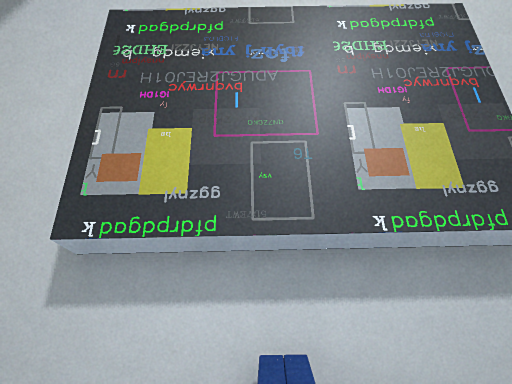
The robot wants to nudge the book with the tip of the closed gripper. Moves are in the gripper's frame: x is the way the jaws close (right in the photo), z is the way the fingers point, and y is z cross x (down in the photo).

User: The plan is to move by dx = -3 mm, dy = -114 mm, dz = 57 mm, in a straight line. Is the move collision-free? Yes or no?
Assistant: No
